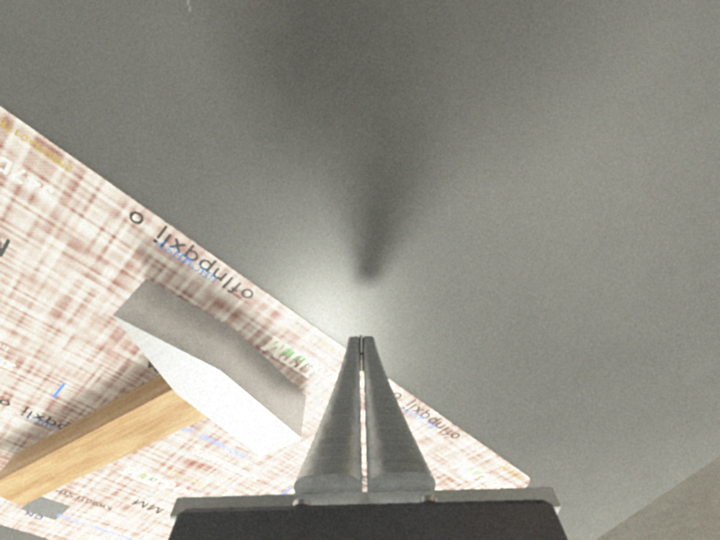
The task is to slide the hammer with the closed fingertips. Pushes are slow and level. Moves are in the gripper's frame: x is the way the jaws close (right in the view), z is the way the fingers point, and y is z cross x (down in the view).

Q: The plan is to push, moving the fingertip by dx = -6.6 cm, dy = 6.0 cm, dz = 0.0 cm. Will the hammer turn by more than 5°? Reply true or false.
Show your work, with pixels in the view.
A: The push goes from (361, 341) to (242, 426).
In the view, it goes mostly left.
The center of mass is at (217, 386). Projected to the push's height, it's at (212, 399).
The push's line passes below the center of mass.
Pushing left, below the center of mass, turns it clockwise.
Answer: true

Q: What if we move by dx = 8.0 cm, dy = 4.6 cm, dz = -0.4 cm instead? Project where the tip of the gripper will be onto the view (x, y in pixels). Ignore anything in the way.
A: (517, 410)
